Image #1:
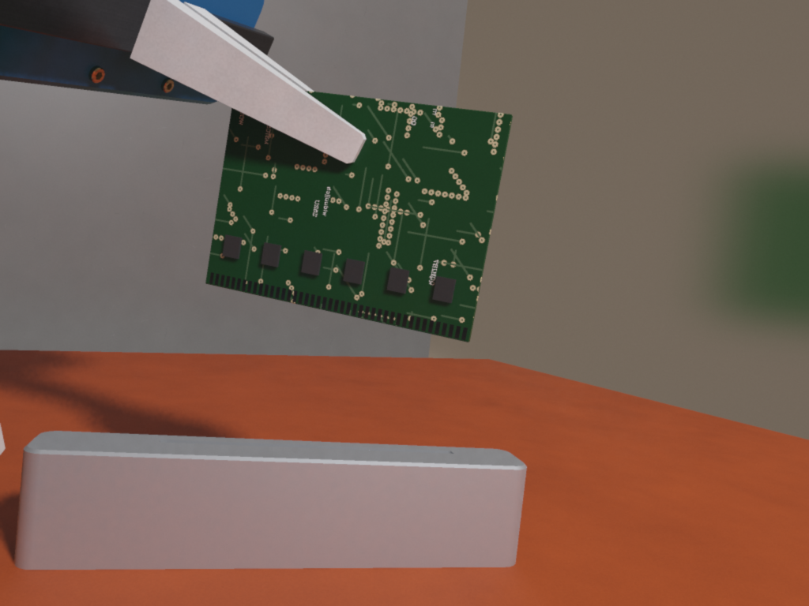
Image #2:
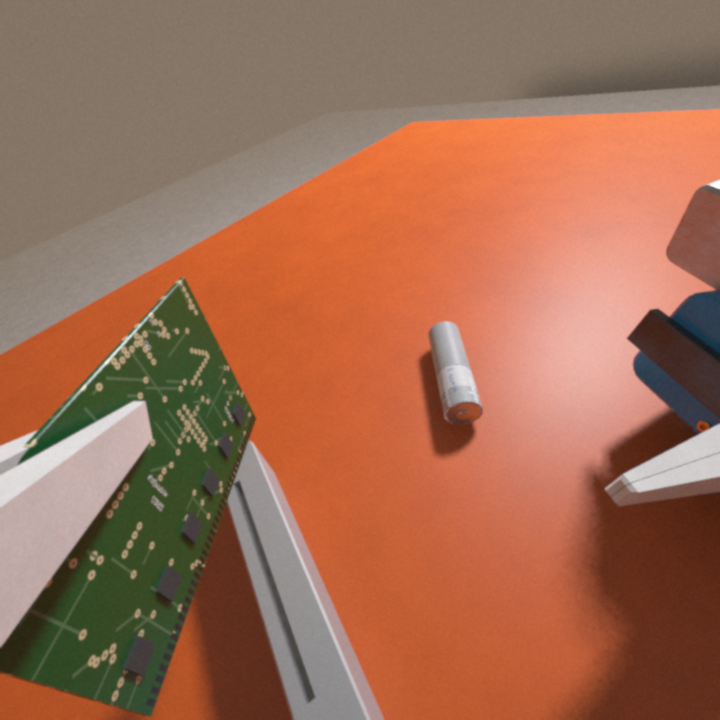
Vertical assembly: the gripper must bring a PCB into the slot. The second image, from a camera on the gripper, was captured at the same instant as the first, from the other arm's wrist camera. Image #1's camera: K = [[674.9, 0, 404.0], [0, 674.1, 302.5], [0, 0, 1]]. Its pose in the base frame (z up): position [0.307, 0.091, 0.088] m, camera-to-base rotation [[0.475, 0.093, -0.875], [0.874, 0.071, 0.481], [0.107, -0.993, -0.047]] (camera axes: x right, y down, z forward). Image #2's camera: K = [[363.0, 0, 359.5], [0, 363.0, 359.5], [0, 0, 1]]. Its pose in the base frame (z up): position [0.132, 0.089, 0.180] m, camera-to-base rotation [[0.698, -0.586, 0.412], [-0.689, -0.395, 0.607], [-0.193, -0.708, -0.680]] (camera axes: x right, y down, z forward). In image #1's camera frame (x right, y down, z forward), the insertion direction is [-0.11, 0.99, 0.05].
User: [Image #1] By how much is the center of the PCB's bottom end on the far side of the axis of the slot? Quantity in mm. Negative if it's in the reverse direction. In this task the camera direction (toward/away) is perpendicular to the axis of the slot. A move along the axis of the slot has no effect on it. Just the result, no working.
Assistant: -0.2
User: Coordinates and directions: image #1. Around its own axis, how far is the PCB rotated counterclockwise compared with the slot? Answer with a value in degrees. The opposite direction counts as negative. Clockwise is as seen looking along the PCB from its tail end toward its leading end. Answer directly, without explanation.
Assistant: -32.2
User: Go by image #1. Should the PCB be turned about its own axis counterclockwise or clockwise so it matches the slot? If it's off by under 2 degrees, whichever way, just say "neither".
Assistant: counterclockwise
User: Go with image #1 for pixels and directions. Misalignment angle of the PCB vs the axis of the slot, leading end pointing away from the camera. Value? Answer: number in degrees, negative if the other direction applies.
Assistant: 3.4
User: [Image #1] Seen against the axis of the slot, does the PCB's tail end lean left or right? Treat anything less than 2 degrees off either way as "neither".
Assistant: right
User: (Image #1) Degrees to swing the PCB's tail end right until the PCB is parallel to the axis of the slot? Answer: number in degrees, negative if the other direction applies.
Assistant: -3.7
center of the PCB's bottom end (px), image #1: [329, 311]
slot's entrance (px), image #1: [313, 446]
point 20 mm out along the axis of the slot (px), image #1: [320, 382]
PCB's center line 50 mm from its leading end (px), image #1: [357, 145]
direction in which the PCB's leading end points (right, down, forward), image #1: [-0.18, 0.98, 0.10]
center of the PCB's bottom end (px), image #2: [217, 523]
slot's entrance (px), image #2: [265, 567]
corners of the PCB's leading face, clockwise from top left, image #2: [251, 422], [255, 422], [156, 703], [150, 703]
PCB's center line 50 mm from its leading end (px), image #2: [129, 419]
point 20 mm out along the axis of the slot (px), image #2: [244, 550]
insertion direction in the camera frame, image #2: [0.19, 0.71, 0.68]
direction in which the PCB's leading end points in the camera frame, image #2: [0.16, 0.77, 0.62]
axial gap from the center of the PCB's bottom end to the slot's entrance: 41.8 mm
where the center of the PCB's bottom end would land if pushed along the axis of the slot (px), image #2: [266, 566]
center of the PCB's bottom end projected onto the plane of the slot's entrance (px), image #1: [315, 447]
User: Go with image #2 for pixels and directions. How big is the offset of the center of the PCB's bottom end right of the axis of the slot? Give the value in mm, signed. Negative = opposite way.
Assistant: 0.0
